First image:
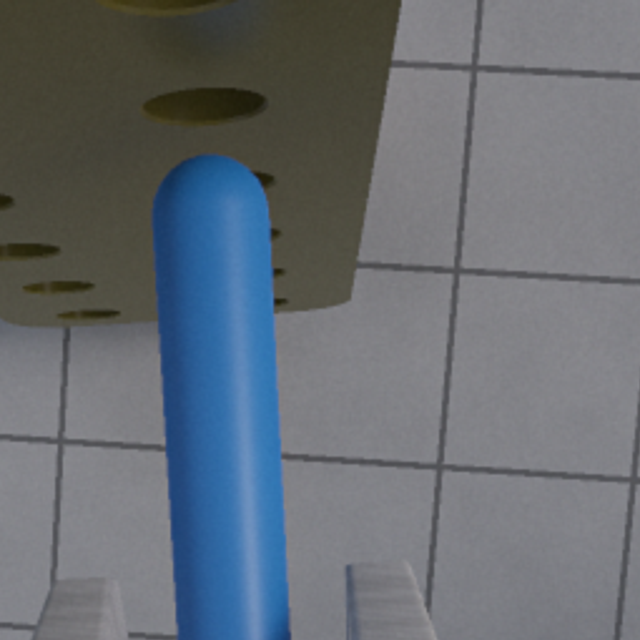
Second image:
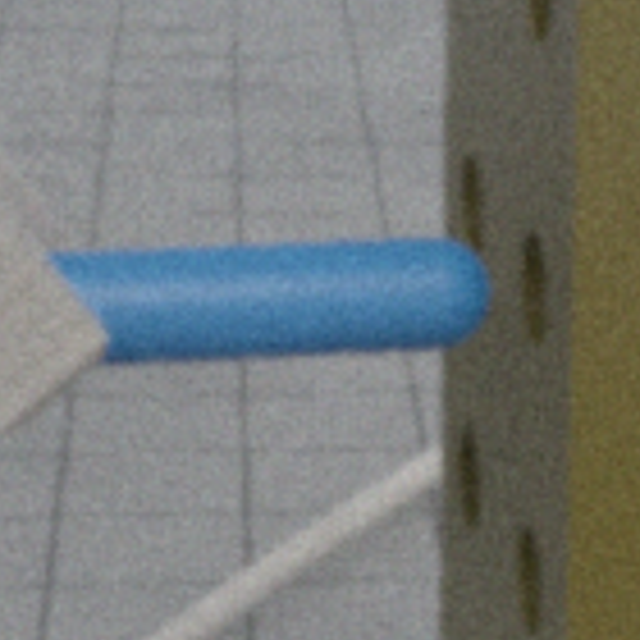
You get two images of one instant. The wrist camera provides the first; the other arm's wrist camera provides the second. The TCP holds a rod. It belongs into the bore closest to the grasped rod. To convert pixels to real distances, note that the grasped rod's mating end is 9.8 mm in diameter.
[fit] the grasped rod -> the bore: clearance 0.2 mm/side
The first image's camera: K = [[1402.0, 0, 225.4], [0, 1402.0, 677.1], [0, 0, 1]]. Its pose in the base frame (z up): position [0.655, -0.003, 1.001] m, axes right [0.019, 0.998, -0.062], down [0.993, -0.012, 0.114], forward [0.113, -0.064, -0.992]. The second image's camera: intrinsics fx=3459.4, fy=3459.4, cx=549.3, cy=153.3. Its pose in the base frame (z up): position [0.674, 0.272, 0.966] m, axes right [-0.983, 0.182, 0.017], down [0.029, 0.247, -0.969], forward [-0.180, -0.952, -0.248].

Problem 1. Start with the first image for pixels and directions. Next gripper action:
It's lined up and straight, so push it straight in.
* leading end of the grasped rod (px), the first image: [206, 157]
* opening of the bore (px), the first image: [204, 107]
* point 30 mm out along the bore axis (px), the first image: [225, 471]
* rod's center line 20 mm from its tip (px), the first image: [220, 400]
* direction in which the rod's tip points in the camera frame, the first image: [-0.06, -0.99, -0.11]
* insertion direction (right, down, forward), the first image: [-0.06, -0.99, -0.11]
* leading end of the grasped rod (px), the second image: [488, 291]
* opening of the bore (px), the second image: [533, 289]
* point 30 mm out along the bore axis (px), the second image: [188, 306]
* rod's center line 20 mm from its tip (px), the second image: [259, 301]
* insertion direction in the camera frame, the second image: [0.98, -0.04, 0.22]
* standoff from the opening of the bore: 4.0 mm
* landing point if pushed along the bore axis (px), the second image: [533, 289]
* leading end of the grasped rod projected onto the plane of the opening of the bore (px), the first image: [204, 107]
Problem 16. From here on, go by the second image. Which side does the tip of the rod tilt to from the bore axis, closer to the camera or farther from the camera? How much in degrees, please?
0°
